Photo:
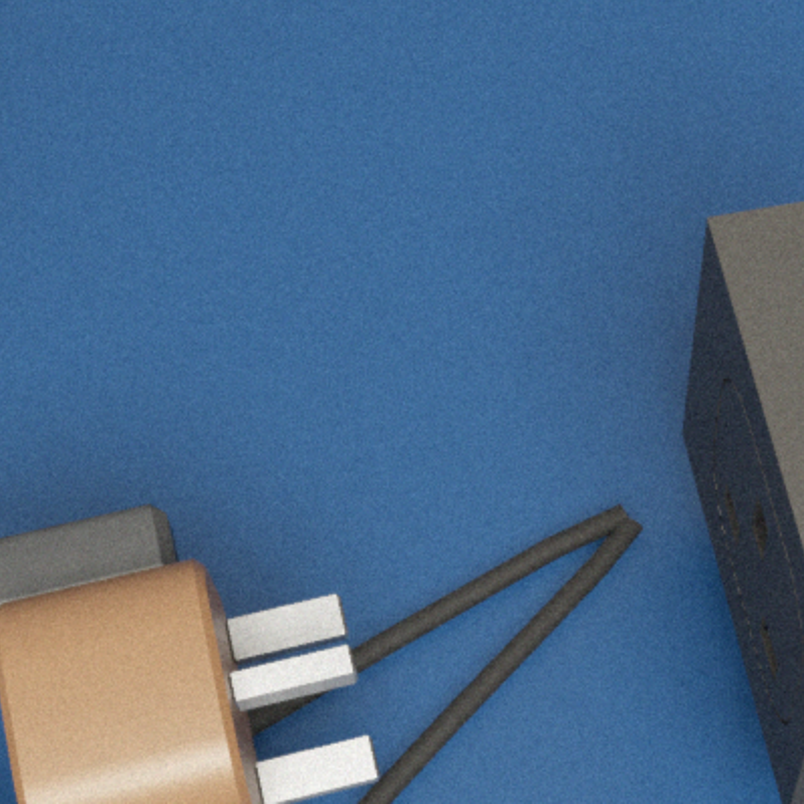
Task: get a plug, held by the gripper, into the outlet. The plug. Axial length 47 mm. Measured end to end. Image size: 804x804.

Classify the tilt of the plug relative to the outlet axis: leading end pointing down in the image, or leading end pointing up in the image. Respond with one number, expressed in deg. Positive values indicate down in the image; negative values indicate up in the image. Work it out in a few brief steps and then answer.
Leading end at [357, 673]
30 mm back along its center line: [152, 723]
If it were straight, that would be at [150, 713]
The difference has a component of 10.2 px down in the image
At about 7.01 px/mm, that's 10.2 / 7.01 = 1.5 mm
Its back end leans asin(1.5 / 30) = 3° that way, so its leading end points up in the image
Answer: -3

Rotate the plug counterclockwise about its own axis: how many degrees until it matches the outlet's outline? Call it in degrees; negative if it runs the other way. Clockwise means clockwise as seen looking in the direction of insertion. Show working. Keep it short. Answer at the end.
Across its leading end, its midline runs from [336, 581] to [378, 768]
Matched to the outlet, that would run from [338, 587] to [377, 763]
So it's rolled about 11° clockwise
Answer: 11

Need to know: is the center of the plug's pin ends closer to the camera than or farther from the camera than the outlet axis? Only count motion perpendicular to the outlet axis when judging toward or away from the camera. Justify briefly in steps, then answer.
Leading end at [357, 673], outlet at [755, 551]
Gap along the axis ≈ 58.6 mm
Pushed straight in, it lands at [746, 598]
Its miss has a component of 17.8 px farther from the camera
Scale that way ≈ 1.21 px/mm
Offset = 17.8 / 1.21 = 14.7 mm
Answer: farther

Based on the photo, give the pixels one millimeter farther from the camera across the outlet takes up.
1.3

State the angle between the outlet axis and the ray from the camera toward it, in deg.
80

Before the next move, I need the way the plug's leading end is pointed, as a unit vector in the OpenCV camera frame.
[0.97, -0.22, 0.14]
